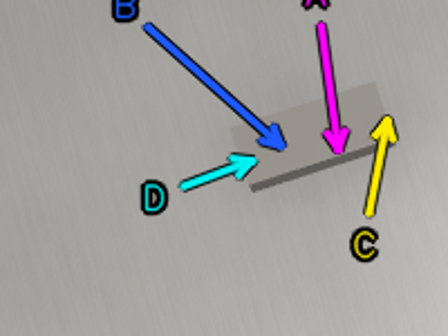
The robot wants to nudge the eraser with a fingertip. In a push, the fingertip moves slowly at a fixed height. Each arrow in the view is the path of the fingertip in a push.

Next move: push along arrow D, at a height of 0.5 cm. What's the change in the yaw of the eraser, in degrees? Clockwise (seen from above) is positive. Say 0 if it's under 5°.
0
